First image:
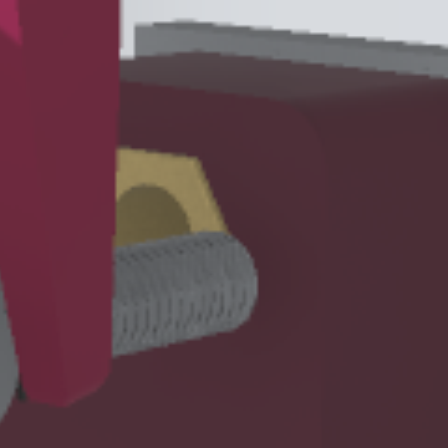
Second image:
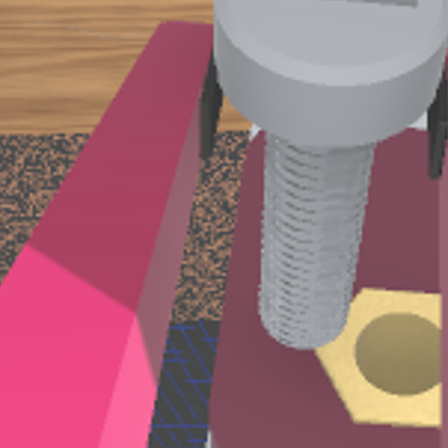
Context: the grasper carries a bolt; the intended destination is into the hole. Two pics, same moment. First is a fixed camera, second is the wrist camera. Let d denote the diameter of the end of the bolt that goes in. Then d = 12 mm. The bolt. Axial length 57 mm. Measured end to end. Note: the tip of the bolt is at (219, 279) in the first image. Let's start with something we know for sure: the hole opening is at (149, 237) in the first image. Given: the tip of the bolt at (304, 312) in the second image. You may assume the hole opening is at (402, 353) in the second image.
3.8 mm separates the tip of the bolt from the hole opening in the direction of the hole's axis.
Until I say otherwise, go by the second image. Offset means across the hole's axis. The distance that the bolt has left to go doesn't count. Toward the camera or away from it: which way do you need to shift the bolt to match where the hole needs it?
Toward
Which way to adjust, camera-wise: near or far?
Near.
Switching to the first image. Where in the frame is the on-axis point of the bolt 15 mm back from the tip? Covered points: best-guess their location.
(137, 296)
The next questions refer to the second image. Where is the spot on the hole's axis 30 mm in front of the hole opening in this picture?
(433, 224)
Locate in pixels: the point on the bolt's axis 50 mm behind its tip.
(329, 44)
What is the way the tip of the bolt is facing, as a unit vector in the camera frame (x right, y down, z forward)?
[-0.06, 0.74, 0.67]
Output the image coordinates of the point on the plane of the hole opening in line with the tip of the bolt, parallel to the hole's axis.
(302, 327)
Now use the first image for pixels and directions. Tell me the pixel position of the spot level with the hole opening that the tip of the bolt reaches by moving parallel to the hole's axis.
(239, 276)
